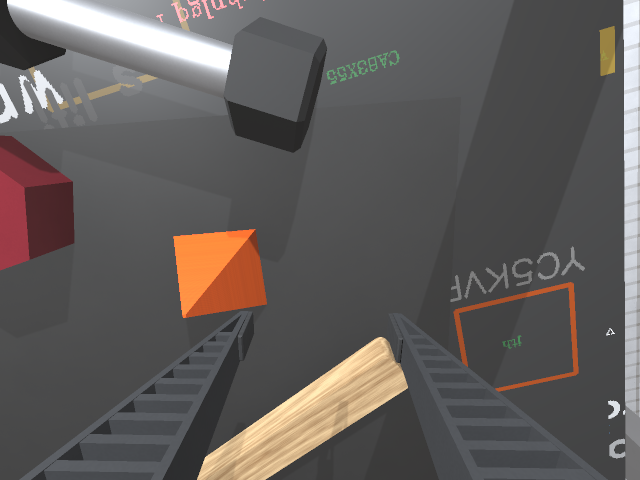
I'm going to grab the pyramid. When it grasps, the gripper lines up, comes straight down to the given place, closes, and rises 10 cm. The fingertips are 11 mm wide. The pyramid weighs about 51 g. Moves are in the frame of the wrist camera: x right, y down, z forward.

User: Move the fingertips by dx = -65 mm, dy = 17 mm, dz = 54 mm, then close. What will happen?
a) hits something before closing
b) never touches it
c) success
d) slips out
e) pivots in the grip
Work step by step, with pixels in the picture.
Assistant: Open fingertips: (167, 325) and (261, 327)
Their height above the table: 25 mm
Way in: clear.
Between the pads: nothing. They close 4 mm to the side of it.
Answer: b

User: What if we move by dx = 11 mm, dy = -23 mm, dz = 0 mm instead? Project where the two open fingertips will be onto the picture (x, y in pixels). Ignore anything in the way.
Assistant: (279, 269) and (412, 271)

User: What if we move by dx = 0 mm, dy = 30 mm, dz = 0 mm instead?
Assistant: (253, 390) and (387, 393)

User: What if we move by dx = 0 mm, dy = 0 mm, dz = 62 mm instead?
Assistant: (274, 296) and (365, 297)

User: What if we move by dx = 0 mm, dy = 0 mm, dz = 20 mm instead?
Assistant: (262, 311) and (378, 313)
